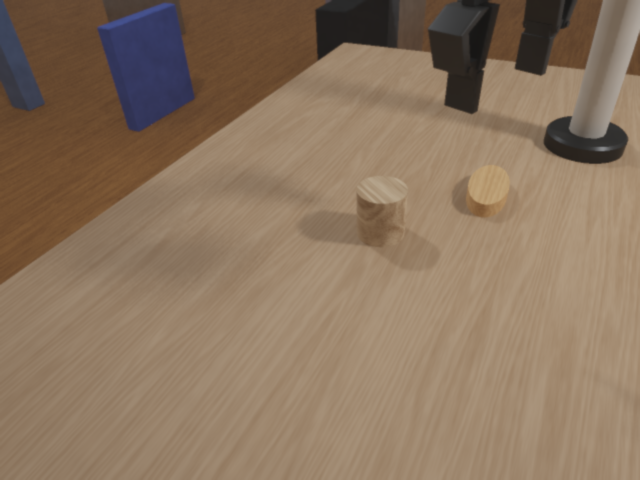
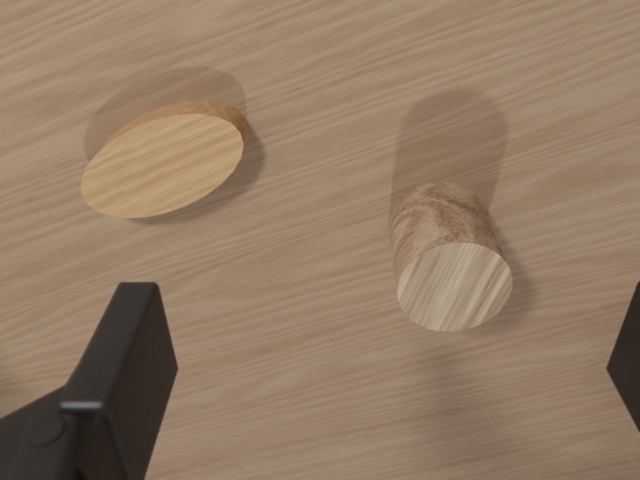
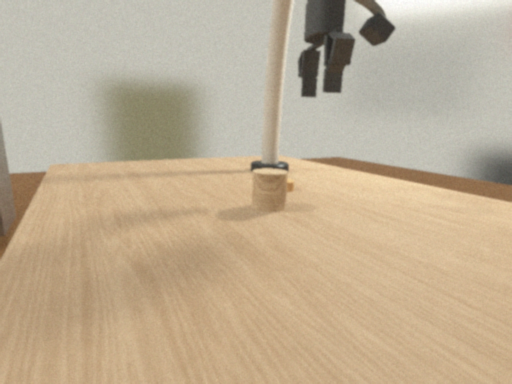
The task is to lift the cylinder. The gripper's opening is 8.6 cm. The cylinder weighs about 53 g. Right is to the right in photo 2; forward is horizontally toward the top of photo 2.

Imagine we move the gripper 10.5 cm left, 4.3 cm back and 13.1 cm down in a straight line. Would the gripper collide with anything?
No
